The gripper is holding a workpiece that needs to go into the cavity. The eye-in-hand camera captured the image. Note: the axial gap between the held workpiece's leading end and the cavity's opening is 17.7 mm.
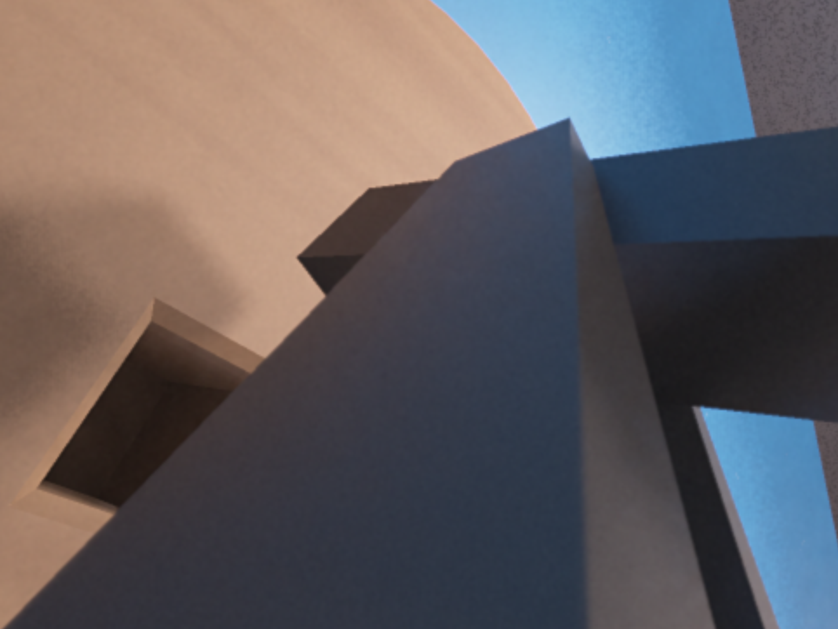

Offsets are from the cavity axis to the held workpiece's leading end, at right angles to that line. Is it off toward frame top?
Yes
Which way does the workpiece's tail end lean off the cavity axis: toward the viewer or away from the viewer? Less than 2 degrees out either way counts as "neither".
neither
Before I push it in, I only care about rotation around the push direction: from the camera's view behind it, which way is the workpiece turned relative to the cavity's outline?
Clockwise
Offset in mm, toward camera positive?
-5 mm
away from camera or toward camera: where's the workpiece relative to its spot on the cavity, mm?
away from camera, 5 mm
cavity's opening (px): [197, 440]
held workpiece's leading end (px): [375, 278]
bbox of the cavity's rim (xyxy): [43, 320, 312, 556]
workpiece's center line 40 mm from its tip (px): [744, 275]
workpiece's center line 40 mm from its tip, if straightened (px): [744, 266]
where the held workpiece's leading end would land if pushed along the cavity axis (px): [279, 281]
